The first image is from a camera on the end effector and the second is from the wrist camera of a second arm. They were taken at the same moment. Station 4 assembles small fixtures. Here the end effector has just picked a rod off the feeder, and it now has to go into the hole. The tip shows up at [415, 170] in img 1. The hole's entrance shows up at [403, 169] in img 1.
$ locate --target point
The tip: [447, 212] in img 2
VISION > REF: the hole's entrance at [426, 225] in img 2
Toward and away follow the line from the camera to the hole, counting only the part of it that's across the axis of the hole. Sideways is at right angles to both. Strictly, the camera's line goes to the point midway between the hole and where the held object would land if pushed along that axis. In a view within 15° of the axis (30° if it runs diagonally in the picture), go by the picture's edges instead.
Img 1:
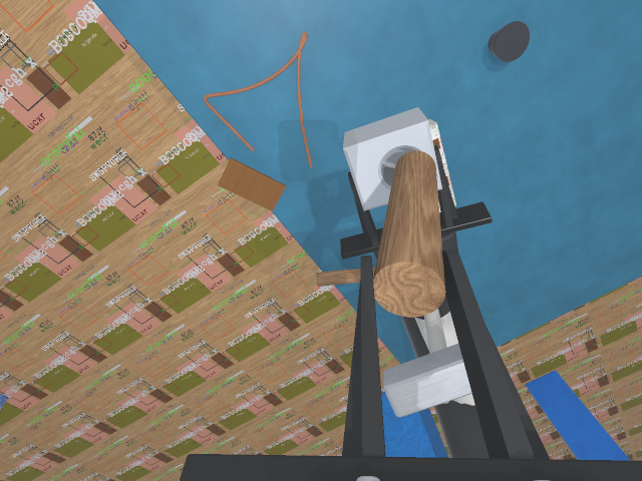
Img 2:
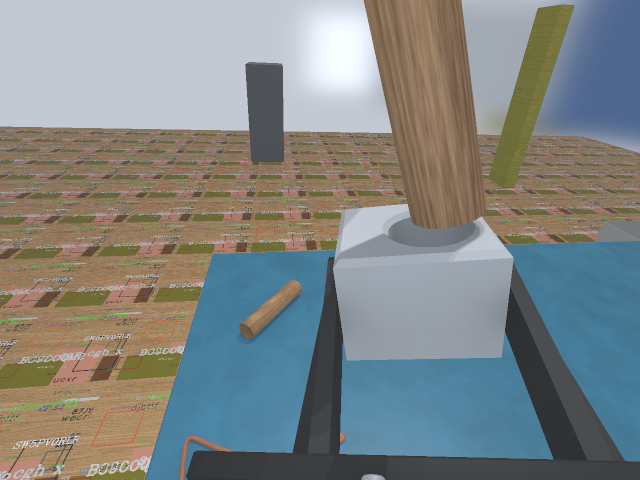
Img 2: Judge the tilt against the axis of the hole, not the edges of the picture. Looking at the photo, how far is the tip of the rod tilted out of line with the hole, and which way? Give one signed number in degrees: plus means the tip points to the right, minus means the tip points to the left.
9.4°
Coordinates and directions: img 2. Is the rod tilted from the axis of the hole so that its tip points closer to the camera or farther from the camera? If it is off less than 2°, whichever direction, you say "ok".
ok
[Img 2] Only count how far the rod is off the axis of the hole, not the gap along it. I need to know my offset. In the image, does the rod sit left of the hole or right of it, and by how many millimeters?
Right of it, 6.8 mm
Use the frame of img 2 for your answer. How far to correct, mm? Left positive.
6.8 mm
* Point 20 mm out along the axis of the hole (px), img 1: [407, 181]
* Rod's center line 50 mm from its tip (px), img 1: [412, 206]
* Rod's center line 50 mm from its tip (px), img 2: [421, 59]
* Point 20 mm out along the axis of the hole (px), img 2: [426, 172]
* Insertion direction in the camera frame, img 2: [0.14, 0.89, 0.43]
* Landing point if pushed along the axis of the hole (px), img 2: [447, 225]
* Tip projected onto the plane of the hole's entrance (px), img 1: [414, 167]
